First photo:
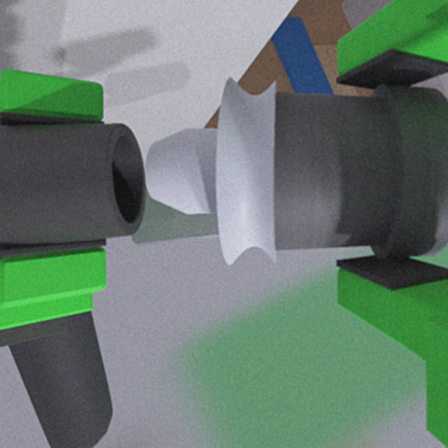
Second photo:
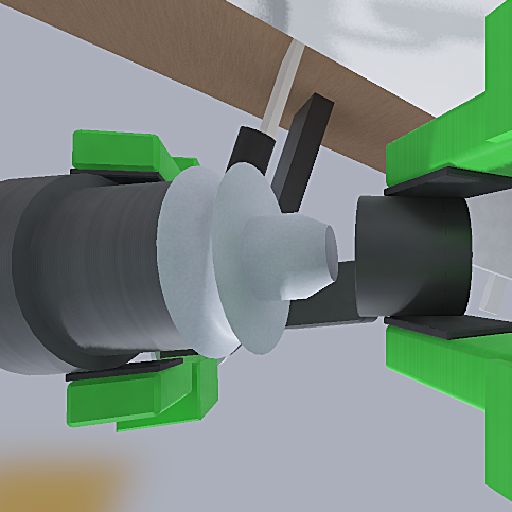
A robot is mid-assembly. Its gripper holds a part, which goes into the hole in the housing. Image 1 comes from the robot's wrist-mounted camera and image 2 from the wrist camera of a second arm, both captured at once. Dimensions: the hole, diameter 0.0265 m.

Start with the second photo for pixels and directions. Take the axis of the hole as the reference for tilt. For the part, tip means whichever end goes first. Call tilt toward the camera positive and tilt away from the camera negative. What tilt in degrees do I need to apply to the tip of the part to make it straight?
-4°
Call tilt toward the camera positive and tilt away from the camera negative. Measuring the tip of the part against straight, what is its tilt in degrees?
+4°
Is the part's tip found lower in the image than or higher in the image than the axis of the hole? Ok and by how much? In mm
0.9 mm higher
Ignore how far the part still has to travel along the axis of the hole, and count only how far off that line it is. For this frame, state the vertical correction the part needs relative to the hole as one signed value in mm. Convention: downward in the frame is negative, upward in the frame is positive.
-0.9 mm
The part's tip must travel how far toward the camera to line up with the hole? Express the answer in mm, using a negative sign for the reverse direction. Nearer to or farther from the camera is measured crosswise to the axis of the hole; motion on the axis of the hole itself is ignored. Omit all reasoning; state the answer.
+6.5
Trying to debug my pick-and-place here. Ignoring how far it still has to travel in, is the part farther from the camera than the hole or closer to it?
Farther
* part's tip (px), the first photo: (156, 170)
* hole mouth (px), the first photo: (129, 179)
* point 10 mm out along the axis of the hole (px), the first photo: (166, 176)
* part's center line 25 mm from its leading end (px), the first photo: (244, 171)
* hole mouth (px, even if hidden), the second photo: (359, 256)
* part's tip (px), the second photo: (332, 253)
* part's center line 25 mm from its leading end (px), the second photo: (249, 260)
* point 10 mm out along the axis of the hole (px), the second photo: (324, 256)
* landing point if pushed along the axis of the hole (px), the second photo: (361, 253)
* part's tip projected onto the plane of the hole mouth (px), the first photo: (121, 172)
